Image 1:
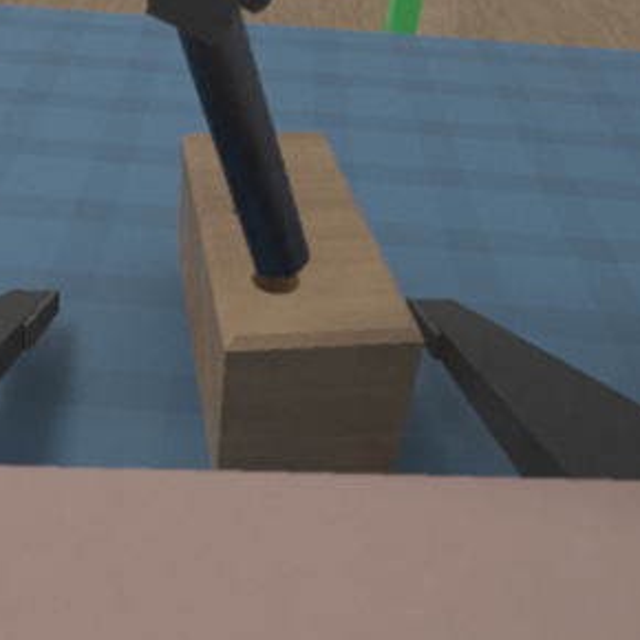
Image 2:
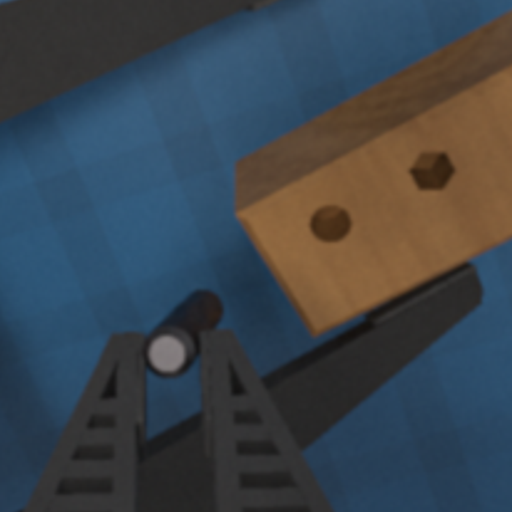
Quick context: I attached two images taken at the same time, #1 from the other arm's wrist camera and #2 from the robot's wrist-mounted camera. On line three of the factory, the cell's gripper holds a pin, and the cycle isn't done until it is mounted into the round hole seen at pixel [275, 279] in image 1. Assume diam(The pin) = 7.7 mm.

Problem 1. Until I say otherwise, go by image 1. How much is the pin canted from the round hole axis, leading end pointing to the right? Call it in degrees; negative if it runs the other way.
19

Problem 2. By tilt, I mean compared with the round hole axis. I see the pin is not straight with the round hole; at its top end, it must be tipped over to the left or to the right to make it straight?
It must be tipped to the right.

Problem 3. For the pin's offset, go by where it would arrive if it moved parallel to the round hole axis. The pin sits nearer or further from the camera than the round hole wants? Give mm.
Nearer, 26 mm.
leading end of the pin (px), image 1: [284, 269]
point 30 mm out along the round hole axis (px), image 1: [292, 121]
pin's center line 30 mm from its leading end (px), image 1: [221, 60]
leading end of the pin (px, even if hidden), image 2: [203, 308]
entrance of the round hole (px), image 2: [330, 224]
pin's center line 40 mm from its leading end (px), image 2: [171, 348]
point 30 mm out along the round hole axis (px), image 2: [346, 290]
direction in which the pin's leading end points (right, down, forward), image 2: [0.13, -0.03, 0.99]
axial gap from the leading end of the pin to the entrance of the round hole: 21 mm
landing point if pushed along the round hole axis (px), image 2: [206, 261]
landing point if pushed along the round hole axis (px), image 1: [271, 386]

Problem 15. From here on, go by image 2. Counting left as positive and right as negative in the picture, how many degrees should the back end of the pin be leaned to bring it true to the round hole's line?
-3°

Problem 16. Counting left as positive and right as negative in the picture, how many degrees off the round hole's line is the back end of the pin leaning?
3°
